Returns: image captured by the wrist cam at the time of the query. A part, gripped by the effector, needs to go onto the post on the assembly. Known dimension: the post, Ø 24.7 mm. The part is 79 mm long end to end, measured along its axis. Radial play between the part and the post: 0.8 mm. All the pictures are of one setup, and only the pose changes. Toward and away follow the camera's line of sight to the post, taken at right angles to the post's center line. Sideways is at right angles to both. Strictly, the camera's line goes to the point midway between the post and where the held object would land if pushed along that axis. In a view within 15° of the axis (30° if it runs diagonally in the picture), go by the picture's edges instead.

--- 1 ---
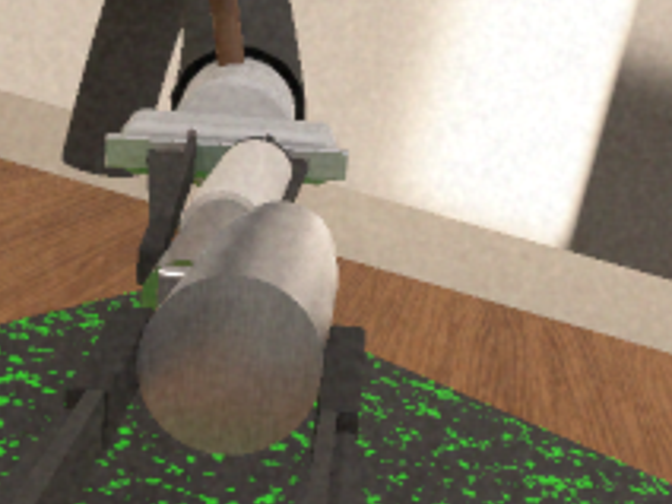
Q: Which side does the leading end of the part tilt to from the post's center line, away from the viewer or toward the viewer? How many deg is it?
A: away, 7°
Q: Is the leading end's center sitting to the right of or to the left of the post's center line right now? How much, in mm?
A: right, 18.5 mm
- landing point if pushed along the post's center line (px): (281, 250)
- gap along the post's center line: 3.9 mm

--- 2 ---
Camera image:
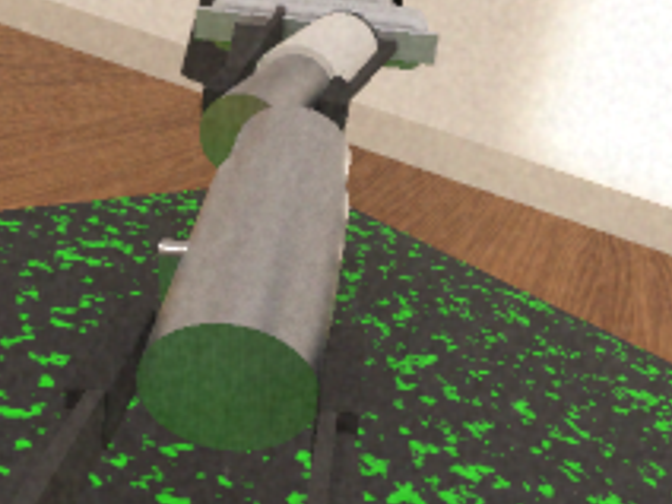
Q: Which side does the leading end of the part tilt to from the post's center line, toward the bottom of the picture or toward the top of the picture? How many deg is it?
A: up, 16°
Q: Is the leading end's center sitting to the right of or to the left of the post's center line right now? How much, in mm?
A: right, 15.2 mm
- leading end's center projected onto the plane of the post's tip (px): (297, 149)
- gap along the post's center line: 4.5 mm

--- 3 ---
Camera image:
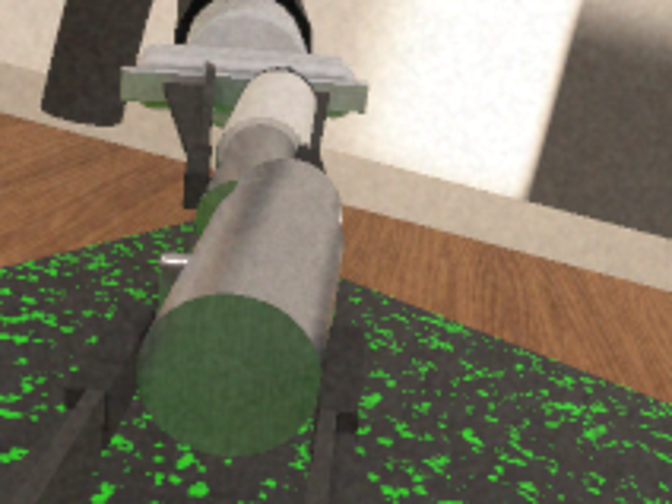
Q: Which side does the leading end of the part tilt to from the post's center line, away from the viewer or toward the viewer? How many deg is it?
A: toward, 2°
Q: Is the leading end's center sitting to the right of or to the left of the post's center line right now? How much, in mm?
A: right, 11.4 mm
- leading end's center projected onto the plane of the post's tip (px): (287, 207)
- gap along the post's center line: 2.5 mm

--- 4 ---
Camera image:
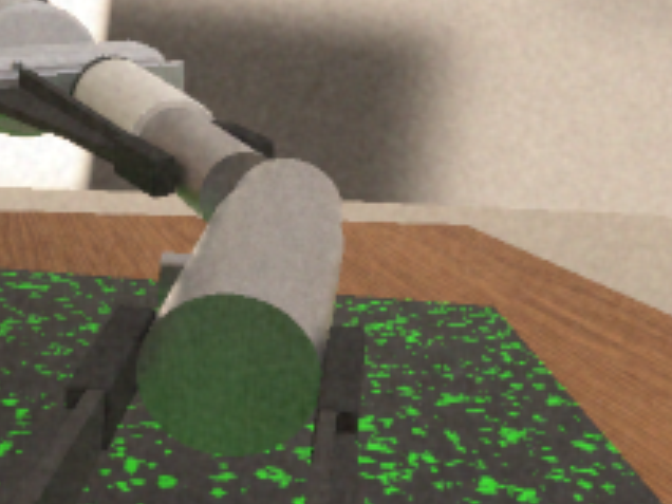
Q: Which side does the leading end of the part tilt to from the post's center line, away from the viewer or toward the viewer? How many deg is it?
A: away, 26°
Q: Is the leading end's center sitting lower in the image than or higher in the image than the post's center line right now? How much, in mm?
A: higher, 3.7 mm
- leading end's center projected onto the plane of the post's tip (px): (258, 189)
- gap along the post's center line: 18.7 mm

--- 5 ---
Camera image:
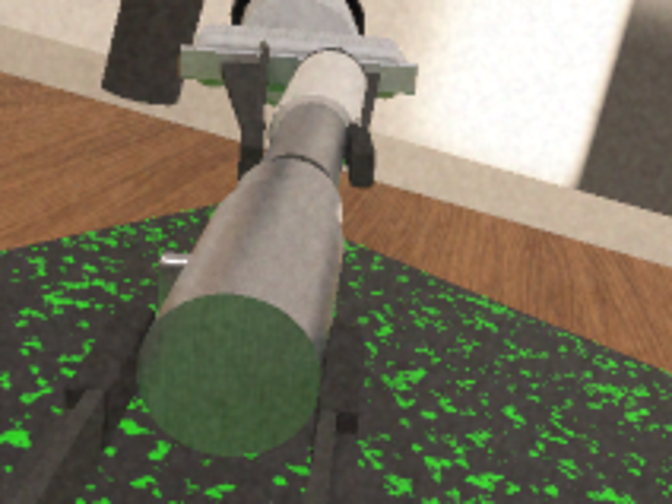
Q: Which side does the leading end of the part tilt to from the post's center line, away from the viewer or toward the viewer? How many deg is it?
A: 0°
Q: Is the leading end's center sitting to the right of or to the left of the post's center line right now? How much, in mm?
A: 0.0 mm
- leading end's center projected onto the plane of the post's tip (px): (292, 194)
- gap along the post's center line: 11.9 mm

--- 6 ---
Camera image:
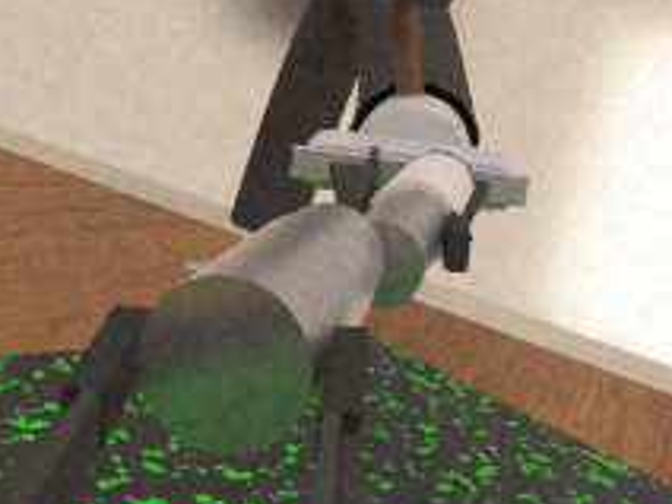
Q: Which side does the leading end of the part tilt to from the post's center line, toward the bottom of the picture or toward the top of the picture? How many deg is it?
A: 0°
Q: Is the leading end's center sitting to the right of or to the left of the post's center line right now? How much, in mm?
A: left, 13.7 mm
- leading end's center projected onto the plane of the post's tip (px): (331, 255)
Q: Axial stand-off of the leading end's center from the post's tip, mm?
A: Can't tell exactly at this size: about 0 to 16 mm. A closer look would settle it.

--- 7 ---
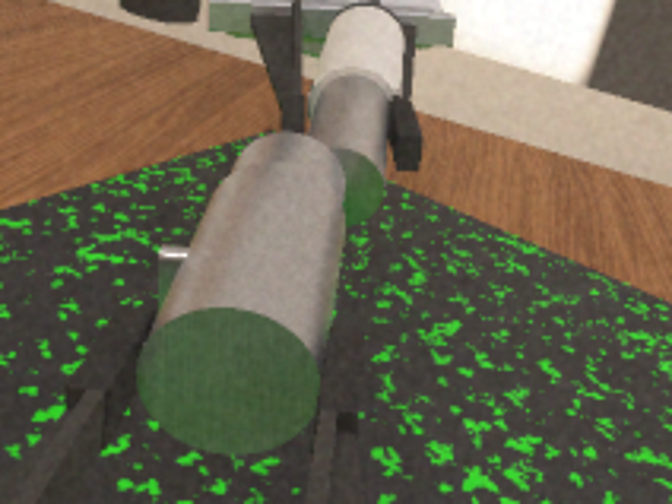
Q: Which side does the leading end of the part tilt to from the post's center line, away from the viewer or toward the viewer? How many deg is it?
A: 0°
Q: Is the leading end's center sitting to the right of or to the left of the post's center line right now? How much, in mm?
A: left, 13.5 mm
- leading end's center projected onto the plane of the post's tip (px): (289, 180)
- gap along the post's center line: 1.3 mm

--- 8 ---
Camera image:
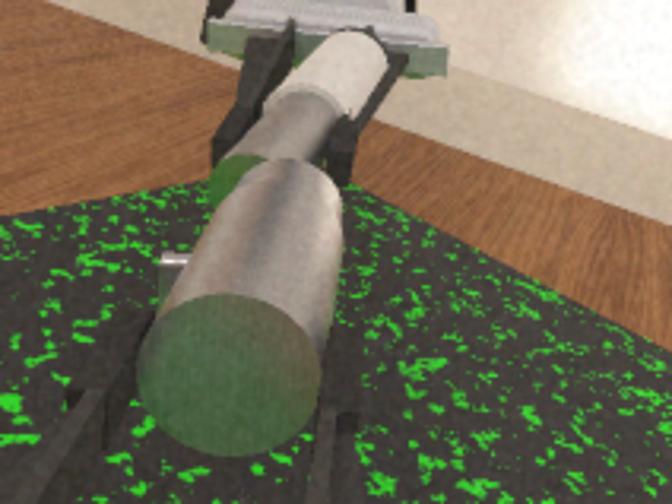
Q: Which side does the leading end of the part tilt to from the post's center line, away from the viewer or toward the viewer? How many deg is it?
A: away, 8°
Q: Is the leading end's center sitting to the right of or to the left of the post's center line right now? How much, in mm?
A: right, 10.8 mm
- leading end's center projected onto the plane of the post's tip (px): (289, 206)
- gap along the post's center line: 2.8 mm
